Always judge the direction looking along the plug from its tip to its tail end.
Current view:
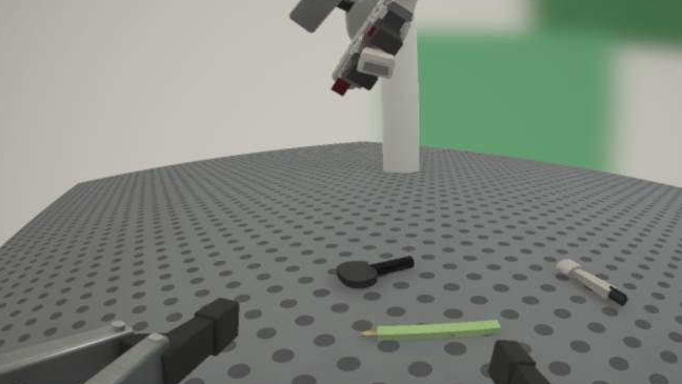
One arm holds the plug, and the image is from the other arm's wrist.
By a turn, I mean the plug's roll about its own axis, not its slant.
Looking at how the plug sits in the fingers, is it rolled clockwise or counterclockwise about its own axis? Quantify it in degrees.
Counterclockwise, 19.4 deg
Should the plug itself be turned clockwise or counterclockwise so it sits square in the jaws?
Clockwise
